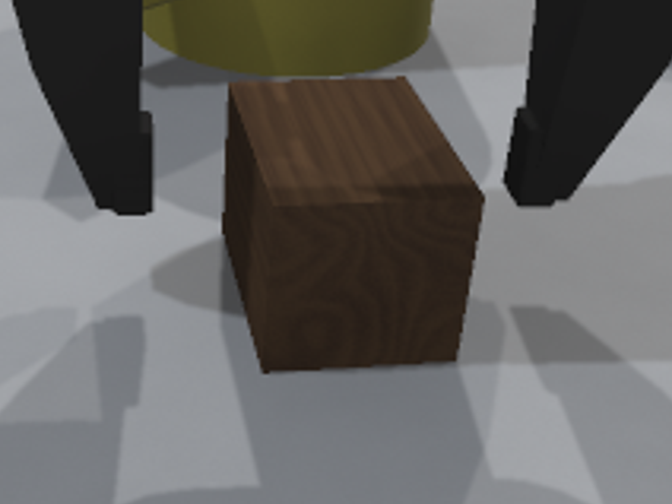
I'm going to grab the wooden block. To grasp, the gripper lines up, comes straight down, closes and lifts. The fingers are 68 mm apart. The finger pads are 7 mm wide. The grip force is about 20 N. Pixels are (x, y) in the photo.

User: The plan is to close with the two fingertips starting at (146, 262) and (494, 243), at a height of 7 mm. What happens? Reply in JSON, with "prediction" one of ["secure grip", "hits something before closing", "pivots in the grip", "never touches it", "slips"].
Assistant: {"prediction": "secure grip"}
